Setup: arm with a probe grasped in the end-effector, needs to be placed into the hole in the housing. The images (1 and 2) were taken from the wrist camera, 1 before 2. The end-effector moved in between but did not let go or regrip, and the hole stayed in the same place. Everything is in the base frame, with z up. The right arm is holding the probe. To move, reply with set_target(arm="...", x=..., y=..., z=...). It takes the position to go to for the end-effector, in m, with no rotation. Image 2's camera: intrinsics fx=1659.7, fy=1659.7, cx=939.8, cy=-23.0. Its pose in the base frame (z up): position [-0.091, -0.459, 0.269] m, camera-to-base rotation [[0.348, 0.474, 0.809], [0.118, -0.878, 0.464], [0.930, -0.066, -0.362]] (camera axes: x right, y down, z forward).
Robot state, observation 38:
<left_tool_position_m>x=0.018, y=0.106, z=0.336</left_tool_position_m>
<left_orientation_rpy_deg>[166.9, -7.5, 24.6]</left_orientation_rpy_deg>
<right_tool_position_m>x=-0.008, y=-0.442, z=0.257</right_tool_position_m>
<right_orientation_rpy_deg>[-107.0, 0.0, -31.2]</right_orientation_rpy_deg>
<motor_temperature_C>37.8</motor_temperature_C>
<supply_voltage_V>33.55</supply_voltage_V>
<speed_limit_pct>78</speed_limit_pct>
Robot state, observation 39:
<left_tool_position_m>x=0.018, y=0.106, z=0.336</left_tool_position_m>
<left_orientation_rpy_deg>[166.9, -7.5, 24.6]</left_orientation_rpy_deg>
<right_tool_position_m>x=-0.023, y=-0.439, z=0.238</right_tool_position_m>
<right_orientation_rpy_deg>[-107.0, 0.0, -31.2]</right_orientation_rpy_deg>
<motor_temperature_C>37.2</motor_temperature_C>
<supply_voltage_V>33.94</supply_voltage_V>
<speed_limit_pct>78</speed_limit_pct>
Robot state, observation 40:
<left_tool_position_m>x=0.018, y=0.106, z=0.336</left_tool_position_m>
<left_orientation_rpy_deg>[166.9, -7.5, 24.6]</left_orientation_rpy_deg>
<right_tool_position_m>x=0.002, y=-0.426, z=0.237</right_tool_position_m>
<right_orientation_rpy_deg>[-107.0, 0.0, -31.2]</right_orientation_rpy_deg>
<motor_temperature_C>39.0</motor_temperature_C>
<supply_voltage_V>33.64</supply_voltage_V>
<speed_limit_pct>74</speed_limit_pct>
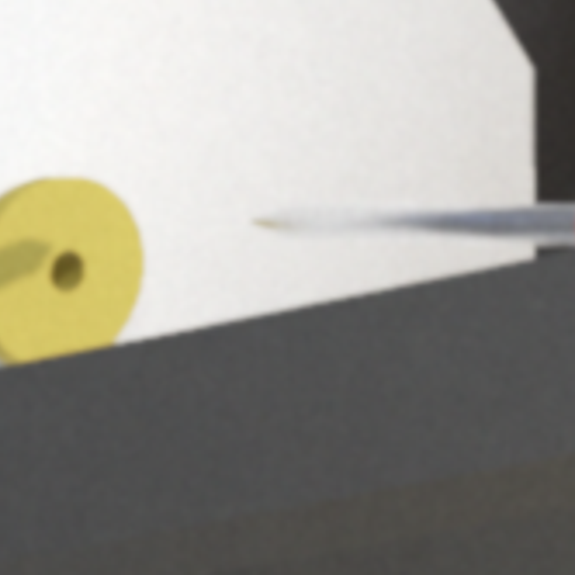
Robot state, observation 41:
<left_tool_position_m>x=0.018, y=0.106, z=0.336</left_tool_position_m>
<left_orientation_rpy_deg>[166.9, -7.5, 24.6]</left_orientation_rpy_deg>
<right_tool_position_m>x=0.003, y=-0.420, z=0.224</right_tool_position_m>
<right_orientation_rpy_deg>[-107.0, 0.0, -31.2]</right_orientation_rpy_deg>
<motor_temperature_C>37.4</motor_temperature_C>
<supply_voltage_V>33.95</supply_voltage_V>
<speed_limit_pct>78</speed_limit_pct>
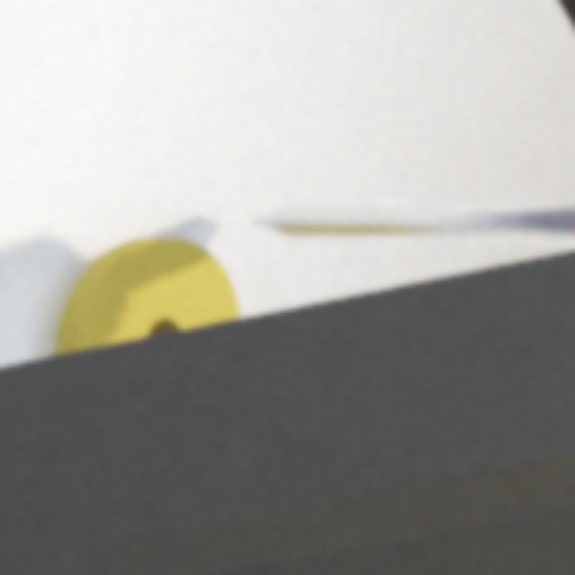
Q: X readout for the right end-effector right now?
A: 0.003
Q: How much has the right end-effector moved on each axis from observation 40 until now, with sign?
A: x=0.001, y=0.006, z=-0.013
